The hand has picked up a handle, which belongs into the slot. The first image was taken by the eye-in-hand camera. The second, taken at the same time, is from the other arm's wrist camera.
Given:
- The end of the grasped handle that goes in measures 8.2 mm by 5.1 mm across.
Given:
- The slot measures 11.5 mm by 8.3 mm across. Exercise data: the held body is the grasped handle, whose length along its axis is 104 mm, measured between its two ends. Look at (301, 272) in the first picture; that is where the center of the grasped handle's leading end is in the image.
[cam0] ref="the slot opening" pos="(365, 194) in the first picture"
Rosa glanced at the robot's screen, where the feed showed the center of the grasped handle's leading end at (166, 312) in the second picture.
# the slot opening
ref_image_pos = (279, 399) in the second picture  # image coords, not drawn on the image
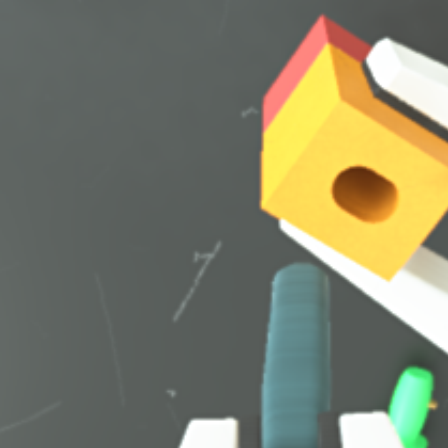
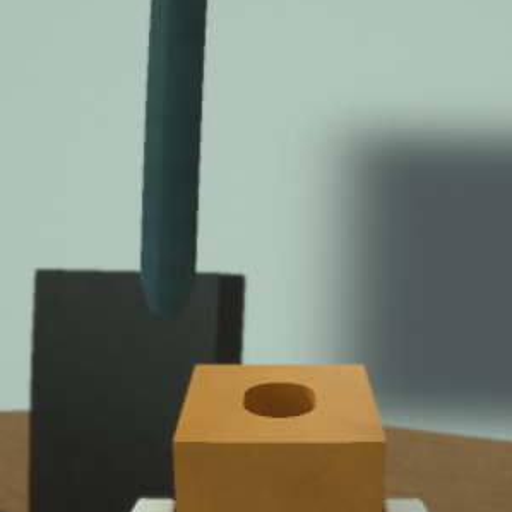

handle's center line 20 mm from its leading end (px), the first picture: (299, 327)
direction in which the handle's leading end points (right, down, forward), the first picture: [0.02, -0.15, 0.99]
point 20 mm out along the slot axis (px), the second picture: (279, 229)
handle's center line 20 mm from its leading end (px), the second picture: (172, 142)
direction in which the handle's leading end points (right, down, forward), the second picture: [-0.04, 1.00, 0.09]
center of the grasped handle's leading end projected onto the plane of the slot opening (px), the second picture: (169, 387)
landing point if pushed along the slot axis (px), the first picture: (299, 246)
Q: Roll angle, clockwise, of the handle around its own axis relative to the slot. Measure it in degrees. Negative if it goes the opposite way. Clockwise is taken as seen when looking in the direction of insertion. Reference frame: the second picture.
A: -36
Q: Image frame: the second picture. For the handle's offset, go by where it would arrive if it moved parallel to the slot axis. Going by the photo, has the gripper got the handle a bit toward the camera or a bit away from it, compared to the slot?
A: A bit away from the camera, 5 mm.
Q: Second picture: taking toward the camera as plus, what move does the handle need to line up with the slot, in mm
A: +5 mm
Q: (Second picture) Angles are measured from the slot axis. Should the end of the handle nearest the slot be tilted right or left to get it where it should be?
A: right
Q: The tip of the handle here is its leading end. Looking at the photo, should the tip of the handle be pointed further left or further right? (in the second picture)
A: It should be pointed further right.
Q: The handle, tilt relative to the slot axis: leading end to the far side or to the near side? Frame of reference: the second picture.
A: near side
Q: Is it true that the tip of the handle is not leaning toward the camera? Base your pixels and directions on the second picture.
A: No
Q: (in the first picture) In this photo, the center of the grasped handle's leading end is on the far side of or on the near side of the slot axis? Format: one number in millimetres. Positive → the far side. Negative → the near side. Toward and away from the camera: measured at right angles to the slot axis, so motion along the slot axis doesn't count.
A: 8
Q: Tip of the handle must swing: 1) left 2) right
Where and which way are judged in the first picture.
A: 1
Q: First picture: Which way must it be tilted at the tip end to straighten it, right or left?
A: left
